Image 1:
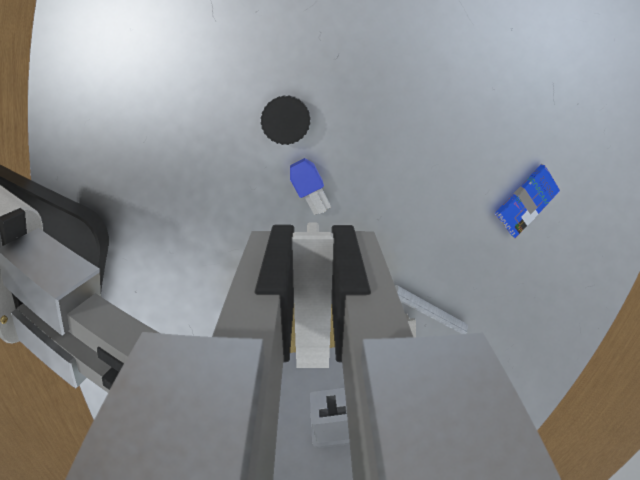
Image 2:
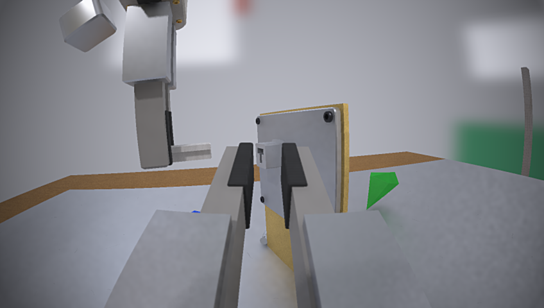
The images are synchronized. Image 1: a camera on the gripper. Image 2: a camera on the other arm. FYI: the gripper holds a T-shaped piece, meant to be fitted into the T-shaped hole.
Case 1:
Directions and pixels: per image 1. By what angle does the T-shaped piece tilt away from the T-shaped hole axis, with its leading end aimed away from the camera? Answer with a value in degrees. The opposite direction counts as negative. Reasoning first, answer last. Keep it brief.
If it were straight, the T-shaped piece would be seen about 46° from end-on
It's seen about 46° from end-on
Its tail end leans 46 - 46 = 0°
Final answer: 0

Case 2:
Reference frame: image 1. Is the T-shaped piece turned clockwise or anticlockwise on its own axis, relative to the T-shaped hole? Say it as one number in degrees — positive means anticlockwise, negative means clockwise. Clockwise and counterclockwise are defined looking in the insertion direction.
-2

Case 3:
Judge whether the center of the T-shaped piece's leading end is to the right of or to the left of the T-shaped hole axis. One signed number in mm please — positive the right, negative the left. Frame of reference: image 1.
-4.0

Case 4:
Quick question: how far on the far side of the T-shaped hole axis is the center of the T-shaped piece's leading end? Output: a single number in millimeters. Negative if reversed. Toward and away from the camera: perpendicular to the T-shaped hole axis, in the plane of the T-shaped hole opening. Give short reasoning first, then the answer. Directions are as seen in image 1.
Image 1: leading end at [312, 358], T-shaped hole at [331, 405]
Image 2: leading end at [210, 150], T-shaped hole at [260, 155]
Let g be the gap along the axis, d the offset away from image 1's camera, and s the offset to the right in image 1
s ≈ -4.0 mm
In image 1 it looks 18.1 mm out along the axis: 0.61 g + 0.79 d + 0.02 s = 18.1
In image 2 it looks 35.5 mm out along the axis: 0.92 g + 0.03 d + 0.39 s = 35.5
Solving: g = 40.6 mm, d = -8.3 mm
Final answer: -8.3

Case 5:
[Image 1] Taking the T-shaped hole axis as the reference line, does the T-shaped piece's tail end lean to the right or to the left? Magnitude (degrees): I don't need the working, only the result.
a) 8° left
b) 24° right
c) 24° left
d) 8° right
d

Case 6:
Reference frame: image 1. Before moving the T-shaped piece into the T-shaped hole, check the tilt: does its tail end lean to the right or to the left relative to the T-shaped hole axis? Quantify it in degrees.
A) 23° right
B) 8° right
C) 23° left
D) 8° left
B
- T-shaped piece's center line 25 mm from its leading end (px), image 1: [312, 302]
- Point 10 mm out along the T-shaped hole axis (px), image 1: [329, 391]
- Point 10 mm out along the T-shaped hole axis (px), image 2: [248, 157]
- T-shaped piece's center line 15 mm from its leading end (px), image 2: [190, 152]
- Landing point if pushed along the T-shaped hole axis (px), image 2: [261, 145]
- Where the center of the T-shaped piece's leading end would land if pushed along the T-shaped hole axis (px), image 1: [325, 421]
